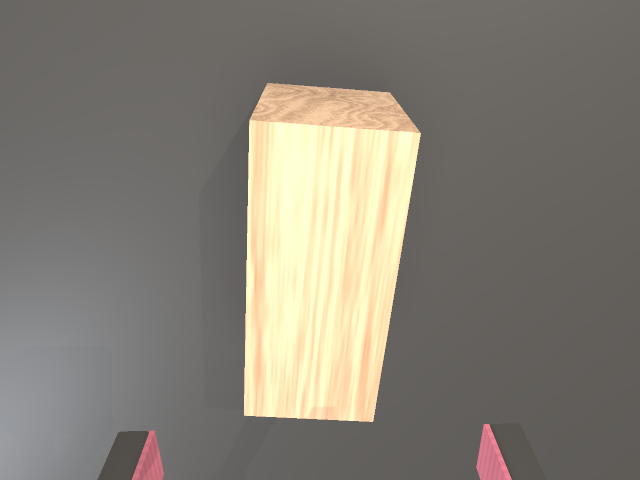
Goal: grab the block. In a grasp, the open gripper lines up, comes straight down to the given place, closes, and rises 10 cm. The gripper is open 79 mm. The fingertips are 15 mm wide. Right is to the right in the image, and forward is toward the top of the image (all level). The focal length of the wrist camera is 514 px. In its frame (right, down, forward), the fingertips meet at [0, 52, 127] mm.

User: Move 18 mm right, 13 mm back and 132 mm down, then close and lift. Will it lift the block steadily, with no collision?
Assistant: No

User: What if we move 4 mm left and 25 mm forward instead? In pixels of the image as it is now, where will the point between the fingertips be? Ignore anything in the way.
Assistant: [301, 368]
